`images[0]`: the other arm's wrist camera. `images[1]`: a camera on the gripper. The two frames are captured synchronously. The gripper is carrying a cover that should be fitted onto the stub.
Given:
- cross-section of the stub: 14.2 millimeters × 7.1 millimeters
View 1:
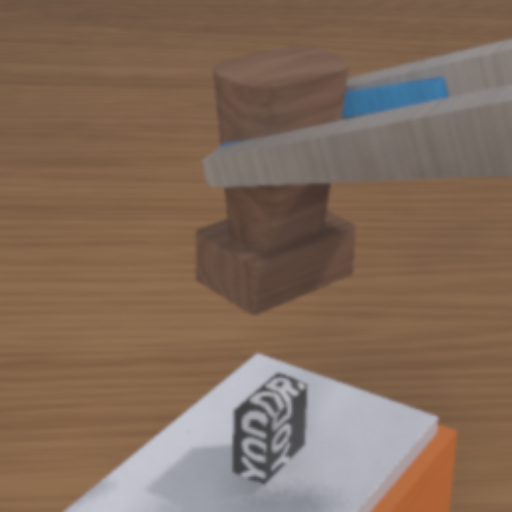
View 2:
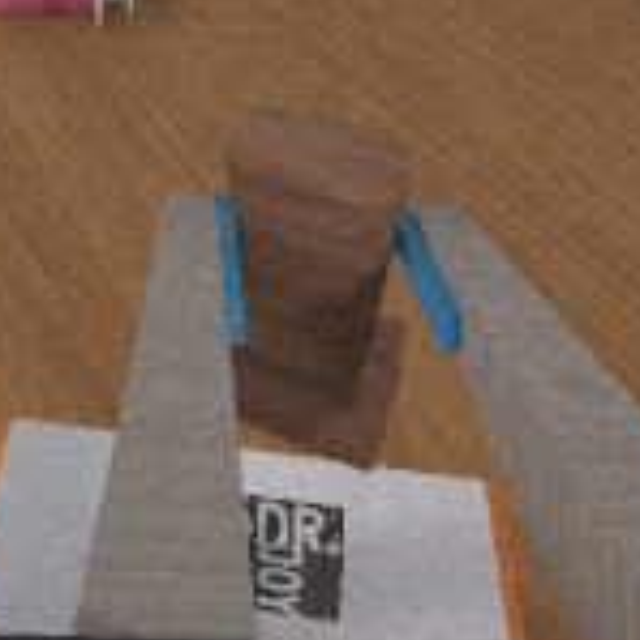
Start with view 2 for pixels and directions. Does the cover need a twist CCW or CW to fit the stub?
It needs a 17° twist CCW.

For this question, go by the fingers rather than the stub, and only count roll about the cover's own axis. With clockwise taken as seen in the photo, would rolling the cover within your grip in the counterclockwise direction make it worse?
No

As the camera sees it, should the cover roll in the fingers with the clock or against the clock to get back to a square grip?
against the clock
